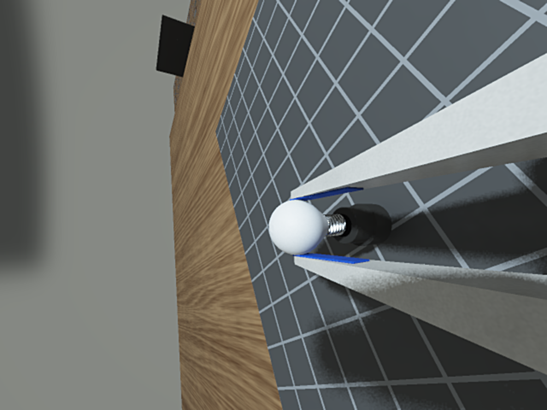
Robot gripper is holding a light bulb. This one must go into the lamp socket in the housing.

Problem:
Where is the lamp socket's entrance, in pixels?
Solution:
(342, 225)
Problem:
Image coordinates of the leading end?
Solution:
(338, 224)
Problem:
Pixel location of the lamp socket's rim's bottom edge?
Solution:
(343, 237)
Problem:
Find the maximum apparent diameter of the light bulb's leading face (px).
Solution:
21 px
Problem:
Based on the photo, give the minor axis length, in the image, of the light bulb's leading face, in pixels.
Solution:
14 px
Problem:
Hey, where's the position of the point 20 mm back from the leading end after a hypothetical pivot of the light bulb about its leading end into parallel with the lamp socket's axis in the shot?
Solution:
(310, 225)
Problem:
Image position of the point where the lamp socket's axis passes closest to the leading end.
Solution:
(338, 225)
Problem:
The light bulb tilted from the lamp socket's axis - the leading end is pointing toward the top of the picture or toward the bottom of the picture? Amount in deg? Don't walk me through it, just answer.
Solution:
up, 1°
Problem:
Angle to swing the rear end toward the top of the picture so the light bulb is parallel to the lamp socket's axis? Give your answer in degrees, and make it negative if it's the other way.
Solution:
1
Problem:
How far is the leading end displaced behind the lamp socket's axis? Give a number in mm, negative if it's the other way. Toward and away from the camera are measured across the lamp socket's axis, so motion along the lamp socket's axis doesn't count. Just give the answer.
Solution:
-0.5
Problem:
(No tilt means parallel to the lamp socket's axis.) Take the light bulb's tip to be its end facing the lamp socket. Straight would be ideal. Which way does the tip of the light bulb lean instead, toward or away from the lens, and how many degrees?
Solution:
Toward the lens, 3°
